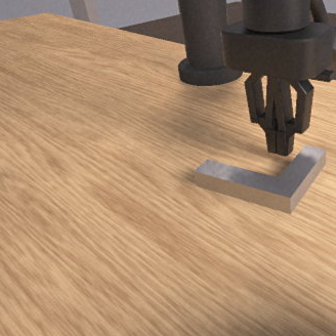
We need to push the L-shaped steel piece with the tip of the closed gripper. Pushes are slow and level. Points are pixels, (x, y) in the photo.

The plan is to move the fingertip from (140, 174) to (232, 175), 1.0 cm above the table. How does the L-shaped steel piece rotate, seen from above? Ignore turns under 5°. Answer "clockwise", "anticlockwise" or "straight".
straight
